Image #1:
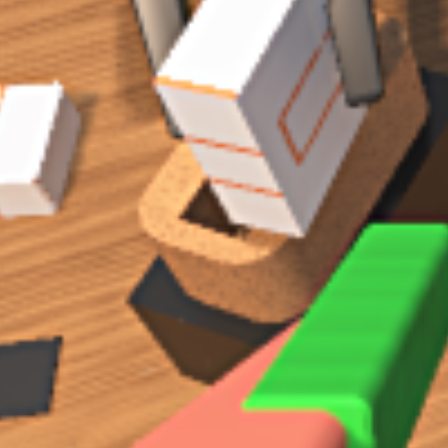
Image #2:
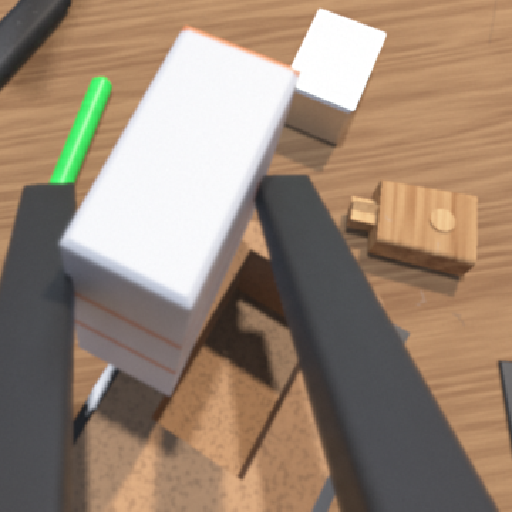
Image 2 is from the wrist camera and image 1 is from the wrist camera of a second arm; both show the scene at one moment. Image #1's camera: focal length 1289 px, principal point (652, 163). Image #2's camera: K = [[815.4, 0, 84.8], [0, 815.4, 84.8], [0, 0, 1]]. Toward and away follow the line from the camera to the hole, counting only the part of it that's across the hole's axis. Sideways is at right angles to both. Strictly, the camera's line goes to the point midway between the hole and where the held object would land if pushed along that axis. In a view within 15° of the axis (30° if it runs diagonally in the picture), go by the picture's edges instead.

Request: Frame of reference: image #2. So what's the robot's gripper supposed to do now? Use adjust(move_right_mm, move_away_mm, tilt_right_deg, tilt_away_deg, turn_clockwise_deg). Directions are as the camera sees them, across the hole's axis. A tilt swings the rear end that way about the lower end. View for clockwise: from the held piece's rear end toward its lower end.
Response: adjust(14.7, -4.5, 0, 0, 6)
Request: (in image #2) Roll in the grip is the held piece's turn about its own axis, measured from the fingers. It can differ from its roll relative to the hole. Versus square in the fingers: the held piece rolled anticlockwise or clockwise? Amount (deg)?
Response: clockwise, 29 degrees
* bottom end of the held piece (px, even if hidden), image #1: (302, 166)
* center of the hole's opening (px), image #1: (252, 167)
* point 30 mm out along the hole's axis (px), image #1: (205, 74)
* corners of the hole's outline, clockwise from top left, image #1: (260, 99), (324, 119), (243, 241), (176, 218)
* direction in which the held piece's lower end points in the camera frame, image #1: [0.04, 0.58, 0.82]
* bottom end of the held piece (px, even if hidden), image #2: (169, 280)
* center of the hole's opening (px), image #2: (246, 356)
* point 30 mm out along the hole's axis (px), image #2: (276, 299)
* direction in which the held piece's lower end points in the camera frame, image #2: [0.04, 0.53, 0.85]
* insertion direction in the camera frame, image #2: [0.04, 0.52, 0.85]
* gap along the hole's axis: 9.1 mm
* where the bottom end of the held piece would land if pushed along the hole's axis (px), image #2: (166, 297)
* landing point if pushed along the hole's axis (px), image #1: (314, 192)
